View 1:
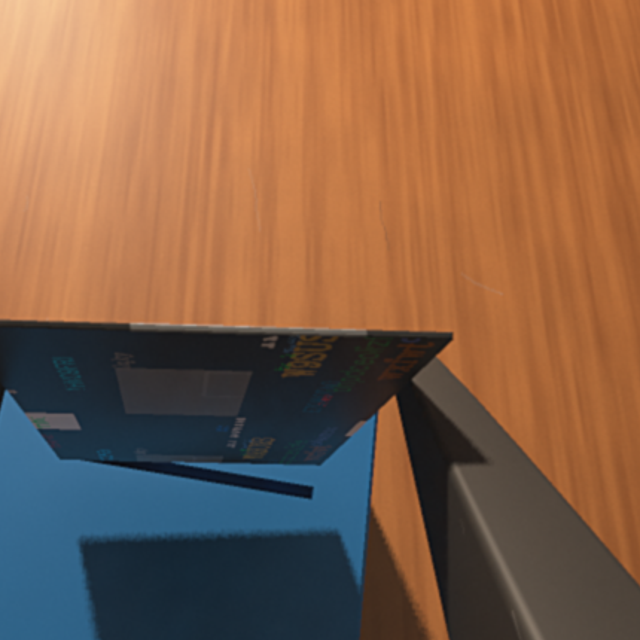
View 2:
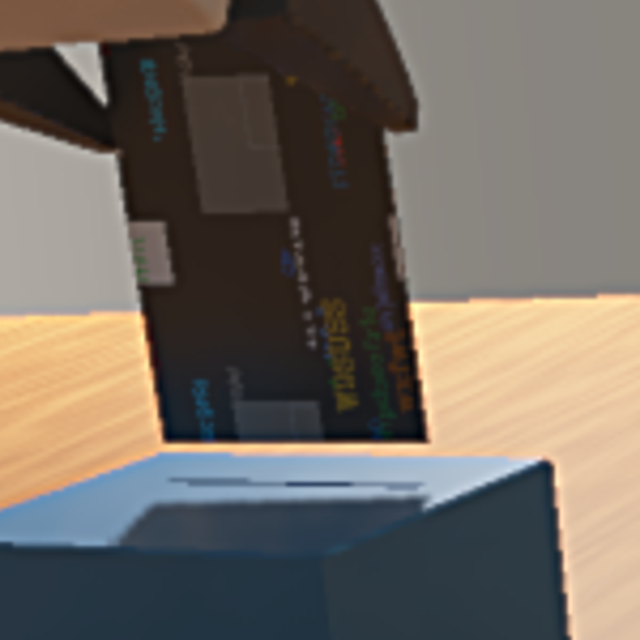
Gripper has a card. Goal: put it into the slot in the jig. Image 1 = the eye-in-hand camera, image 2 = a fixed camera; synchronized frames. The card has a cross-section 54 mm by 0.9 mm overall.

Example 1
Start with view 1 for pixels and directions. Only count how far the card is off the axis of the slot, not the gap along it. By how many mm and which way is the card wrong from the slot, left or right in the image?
1.5 mm right

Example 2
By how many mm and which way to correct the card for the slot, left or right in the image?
1.5 mm left

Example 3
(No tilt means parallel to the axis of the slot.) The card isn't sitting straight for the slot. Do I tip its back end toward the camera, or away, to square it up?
Away

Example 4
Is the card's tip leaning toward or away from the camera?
It's leaning away from the camera.

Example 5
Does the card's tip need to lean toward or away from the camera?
It needs to lean toward the camera.

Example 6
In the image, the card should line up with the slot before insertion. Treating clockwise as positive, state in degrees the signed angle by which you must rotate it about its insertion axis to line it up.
+9°

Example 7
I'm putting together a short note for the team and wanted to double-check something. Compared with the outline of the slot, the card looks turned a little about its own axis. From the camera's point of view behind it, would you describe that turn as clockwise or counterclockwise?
Counterclockwise
